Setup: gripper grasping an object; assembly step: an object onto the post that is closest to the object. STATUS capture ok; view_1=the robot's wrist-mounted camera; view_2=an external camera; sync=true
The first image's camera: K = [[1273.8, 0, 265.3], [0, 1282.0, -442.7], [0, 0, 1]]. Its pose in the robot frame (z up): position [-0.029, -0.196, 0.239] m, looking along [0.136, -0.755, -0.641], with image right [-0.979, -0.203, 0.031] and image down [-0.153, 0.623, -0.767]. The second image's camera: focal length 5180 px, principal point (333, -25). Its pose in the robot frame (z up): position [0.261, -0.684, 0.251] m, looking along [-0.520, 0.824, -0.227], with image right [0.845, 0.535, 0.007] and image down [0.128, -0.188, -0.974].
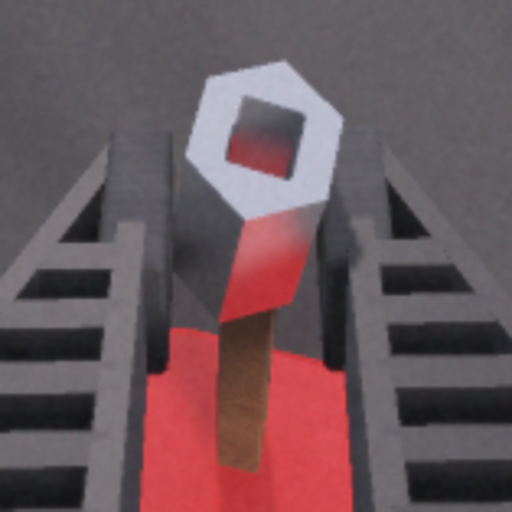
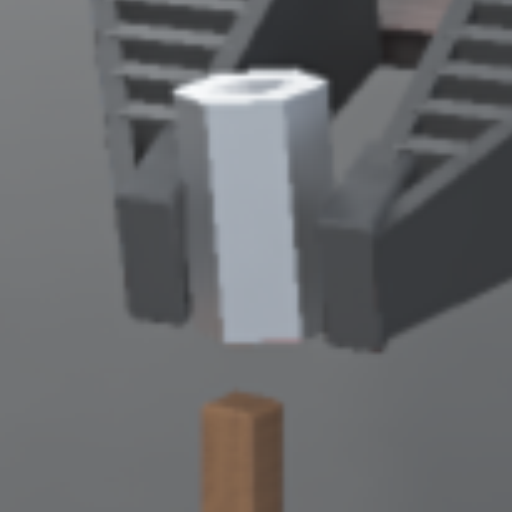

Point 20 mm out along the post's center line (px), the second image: (242, 215)
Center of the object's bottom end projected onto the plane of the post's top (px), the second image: (268, 395)
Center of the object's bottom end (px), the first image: (237, 246)
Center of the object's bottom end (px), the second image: (269, 327)
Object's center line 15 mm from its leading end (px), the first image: (253, 185)
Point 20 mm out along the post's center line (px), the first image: (256, 163)
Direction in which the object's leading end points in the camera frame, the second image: [0.07, 0.98, 0.18]
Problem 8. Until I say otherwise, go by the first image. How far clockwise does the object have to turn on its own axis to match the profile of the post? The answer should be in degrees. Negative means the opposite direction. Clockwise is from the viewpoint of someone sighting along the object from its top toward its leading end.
-2.0
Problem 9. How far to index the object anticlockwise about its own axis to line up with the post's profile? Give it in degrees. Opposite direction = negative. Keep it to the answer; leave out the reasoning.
2.0
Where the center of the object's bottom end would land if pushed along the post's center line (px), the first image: (236, 274)
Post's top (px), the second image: (242, 401)
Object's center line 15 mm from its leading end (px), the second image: (258, 186)
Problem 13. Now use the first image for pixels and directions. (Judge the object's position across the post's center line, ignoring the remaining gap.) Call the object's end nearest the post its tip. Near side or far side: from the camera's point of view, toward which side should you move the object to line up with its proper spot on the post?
Far side
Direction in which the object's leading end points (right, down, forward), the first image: [-0.12, 0.75, 0.65]
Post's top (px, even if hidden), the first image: (252, 245)
